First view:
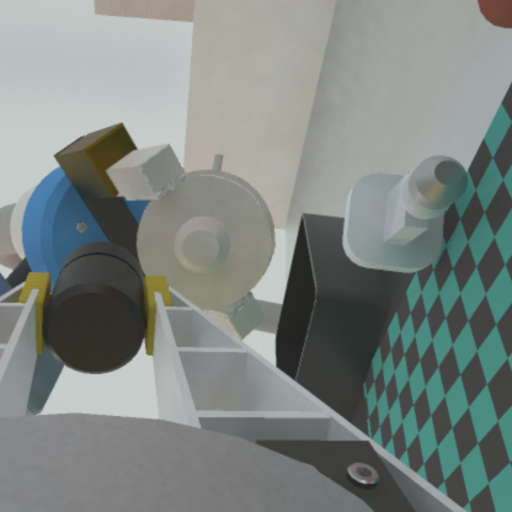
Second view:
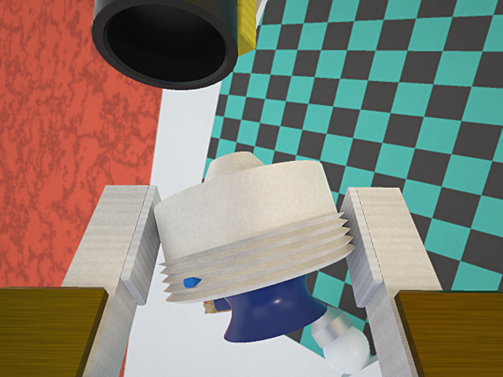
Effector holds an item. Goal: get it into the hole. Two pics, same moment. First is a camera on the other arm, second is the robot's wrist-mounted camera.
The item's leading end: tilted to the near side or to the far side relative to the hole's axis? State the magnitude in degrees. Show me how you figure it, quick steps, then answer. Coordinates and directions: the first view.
Leading end at (200, 248)
30 mm back along its center line: (206, 237)
If it were straight, that would be at (193, 223)
The difference has a component of 14.2 px to the far side
At about 2.45 px/mm, that's 14.2 / 2.45 = 5.8 mm
Its tail end leans asin(5.8 / 30) = 11° that way, so its leading end points to the near side
Answer: 11° to the near side
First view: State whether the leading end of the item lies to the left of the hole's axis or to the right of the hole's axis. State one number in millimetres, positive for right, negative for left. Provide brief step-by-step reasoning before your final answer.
Leading end at (200, 248), hole at (101, 281)
Gap along the axis ≈ 11.6 mm
Pushed straight in, it lands at (204, 259)
Its miss has a component of 103.2 px right
Scale that way ≈ 3.09 px/mm
Offset = 103.2 / 3.09 = 33.4 mm
Answer: 33.4
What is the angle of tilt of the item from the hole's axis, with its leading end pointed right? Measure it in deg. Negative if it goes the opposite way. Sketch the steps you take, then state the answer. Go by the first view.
Leading end at (200, 248)
30 mm back along its center line: (206, 237)
If it were straight, that would be at (193, 223)
The difference has a component of 13.3 px right
At about 2.55 px/mm, that's 13.3 / 2.55 = 5.2 mm
Its tail end leans asin(5.2 / 30) = 10° that way, so its leading end points left
Answer: -10
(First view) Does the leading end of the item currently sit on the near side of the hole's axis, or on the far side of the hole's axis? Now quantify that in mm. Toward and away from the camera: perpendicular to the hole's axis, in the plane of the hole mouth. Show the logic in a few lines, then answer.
The first view: leading end at (200, 248), hole at (101, 281)
The second view: leading end at (231, 159), hole at (168, 52)
Let g be the gap along the axis, d the offset away from the first view's camera, and s the offset to the right in the first view
s ≈ 33.4 mm
In the first view it looks 17.0 mm out along the axis: 0.39 g - 0.89 d + 0.22 s = 17.0
In the second view it looks 26.0 mm out along the axis: 0.81 g - 0.41 d + 0.43 s = 26.0
Solving: g = 11.4 mm, d = -5.8 mm
Answer: 5.8 mm to the near side
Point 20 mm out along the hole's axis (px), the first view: (105, 260)
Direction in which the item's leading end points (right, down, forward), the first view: [-0.17, 0.22, -0.96]
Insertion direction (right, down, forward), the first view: [0.02, 0.40, -0.91]
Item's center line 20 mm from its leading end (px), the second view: (249, 226)
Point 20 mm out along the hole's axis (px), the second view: (164, 147)
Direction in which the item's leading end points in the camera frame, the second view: [-0.27, -0.95, 0.16]
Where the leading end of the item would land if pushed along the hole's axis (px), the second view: (230, 123)
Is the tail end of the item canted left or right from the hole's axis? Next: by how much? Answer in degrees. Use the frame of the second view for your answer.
15° right
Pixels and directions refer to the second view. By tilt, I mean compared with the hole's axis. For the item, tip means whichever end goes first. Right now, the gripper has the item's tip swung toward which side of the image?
Left
